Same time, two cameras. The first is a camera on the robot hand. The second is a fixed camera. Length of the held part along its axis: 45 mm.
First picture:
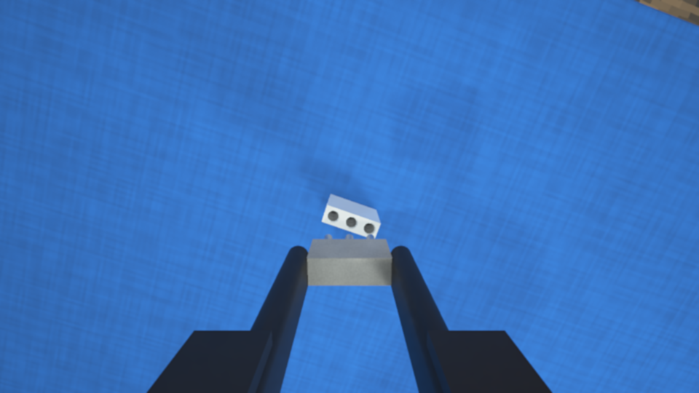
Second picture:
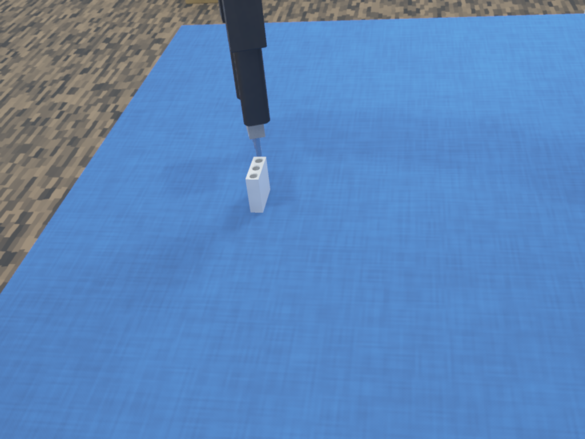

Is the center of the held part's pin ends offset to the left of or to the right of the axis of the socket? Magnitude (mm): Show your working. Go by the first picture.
Tip at (349, 238), socket at (351, 222)
Gap along the axis ≈ 20.1 mm
Pushed straight in, it lands at (349, 227)
Its miss has a component of 1.9 px left
Scale that way ≈ 1.59 px/mm
Offset = 1.9 / 1.59 = 1.2 mm
=> 1.2 mm left
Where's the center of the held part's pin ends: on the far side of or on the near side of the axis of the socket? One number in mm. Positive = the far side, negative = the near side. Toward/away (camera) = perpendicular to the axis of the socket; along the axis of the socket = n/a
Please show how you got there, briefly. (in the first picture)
The first picture: tip at (349, 238), socket at (351, 222)
The second picture: tip at (257, 148), socket at (255, 167)
Let g be the gap along the axis, d the offset away from the first picture's camera, and s the offset to the right in the first picture
s ≈ -1.2 mm
In the first picture it looks 8.8 mm out along the axis: 0.28 g + 0.96 d + 0.01 s = 8.8
In the second picture it looks 16.4 mm out along the axis: 0.84 g + 0.04 d + 0.54 s = 16.4
Solving: g = 20.1 mm, d = 3.3 mm
=> 3.3
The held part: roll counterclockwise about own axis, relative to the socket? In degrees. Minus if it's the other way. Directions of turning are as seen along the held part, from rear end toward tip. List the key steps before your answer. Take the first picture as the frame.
Across its tip, its midline runs from (324, 238) to (374, 238)
Matched to the socket, that would run from (325, 230) to (372, 246)
So it's rolled about 20° counterclockwise
=> 20
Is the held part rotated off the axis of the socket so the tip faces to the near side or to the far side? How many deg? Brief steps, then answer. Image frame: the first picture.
If it were straight, the held part would be seen about 19° from end-on
It's seen about 19° from end-on
Its rear end leans 19 - 19 = 0°
=> 0°
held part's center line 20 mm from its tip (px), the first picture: (349, 250)
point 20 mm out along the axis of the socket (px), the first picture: (351, 232)
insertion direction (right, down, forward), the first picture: [0.00, -0.20, 0.98]
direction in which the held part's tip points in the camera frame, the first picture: [0.00, -0.20, 0.98]
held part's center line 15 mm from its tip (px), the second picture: (255, 132)
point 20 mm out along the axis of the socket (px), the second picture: (253, 148)
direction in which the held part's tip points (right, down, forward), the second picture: [0.09, 0.79, 0.61]
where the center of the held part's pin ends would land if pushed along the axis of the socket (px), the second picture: (259, 167)
